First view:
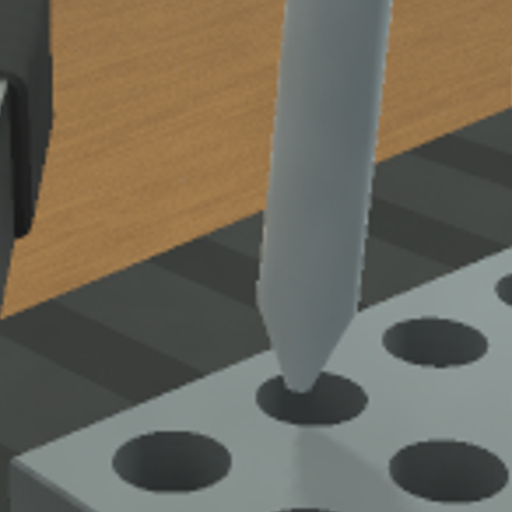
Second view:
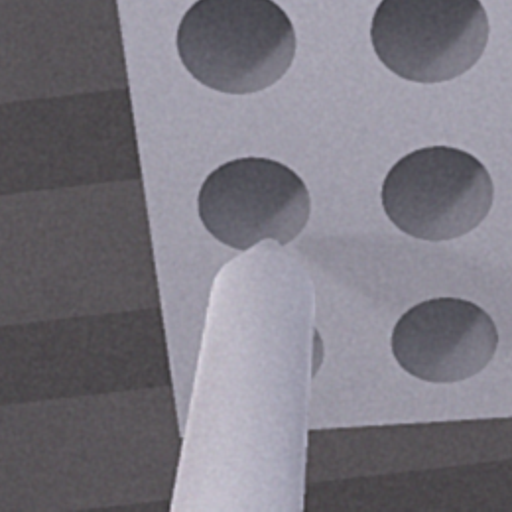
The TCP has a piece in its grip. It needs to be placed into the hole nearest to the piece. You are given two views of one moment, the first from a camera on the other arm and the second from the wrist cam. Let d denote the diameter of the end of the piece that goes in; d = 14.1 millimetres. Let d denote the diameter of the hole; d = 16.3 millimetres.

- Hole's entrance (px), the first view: [311, 398]
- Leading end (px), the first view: [298, 386]
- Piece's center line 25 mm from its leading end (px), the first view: [315, 221]
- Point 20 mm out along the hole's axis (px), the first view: [315, 272]
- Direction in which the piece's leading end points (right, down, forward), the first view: [-0.09, 0.95, 0.31]
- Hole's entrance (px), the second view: [254, 205]
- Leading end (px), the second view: [269, 249]
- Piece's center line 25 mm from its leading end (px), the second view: [257, 348]
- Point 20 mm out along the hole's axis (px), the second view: [244, 290]
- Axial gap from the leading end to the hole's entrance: 4.4 mm
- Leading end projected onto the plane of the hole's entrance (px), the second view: [271, 231]
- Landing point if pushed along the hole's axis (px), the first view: [297, 414]
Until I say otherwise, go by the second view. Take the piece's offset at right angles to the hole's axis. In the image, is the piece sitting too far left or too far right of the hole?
Right
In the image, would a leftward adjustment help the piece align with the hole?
Yes
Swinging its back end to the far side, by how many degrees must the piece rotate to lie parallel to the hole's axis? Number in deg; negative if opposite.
5.4
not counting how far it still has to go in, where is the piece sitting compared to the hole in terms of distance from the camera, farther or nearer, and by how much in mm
farther, 4.3 mm
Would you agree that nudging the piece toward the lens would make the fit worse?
No
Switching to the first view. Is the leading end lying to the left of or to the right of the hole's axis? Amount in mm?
1.9 mm left
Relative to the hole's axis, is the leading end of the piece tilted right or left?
Left
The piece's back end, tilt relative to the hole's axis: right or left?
Right
